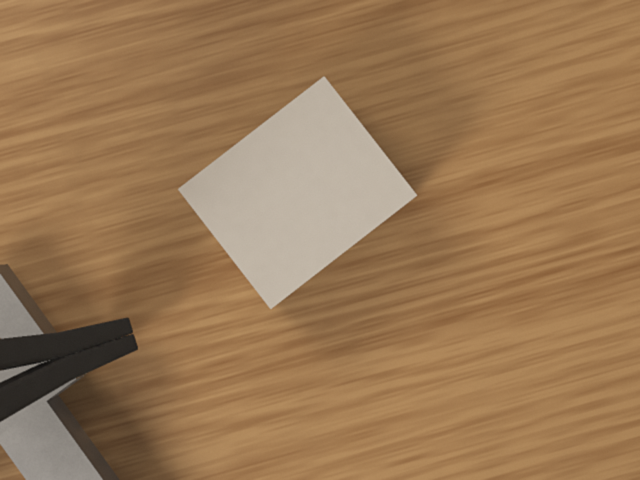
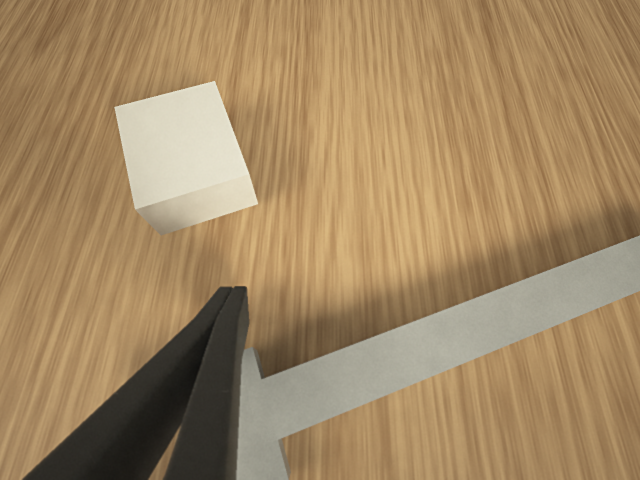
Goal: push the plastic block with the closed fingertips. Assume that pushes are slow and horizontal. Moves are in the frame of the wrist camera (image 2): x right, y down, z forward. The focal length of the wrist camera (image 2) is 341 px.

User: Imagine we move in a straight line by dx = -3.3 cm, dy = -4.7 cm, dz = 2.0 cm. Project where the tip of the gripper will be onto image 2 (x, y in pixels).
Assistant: (176, 199)

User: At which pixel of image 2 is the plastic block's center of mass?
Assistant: (188, 156)

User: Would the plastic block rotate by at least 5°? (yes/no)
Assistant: yes
